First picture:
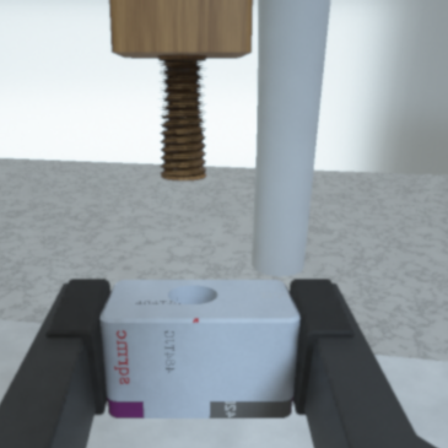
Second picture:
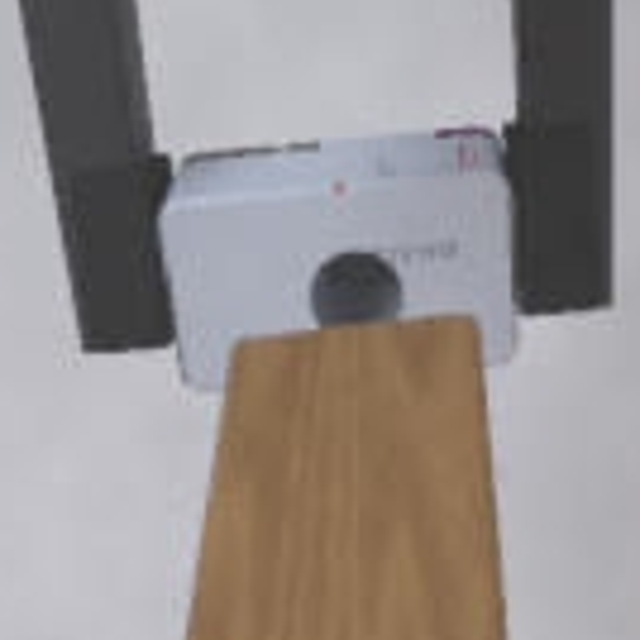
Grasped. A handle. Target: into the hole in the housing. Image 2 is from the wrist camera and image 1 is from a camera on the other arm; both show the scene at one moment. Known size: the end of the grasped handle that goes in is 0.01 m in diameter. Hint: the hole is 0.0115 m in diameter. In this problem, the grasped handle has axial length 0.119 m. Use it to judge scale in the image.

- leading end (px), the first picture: (183, 177)
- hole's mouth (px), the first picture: (192, 294)
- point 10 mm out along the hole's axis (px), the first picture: (192, 252)
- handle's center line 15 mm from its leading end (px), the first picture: (182, 100)
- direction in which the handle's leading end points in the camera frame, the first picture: [0.00, 0.92, 0.39]
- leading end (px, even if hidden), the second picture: (369, 370)
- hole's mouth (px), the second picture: (356, 298)
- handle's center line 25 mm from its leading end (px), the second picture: (367, 452)
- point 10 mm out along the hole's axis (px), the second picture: (355, 323)
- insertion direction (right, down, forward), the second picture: [0.01, -0.52, 0.85]
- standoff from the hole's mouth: 26.4 mm
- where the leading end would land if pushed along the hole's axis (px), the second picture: (371, 299)
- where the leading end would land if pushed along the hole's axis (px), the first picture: (185, 294)
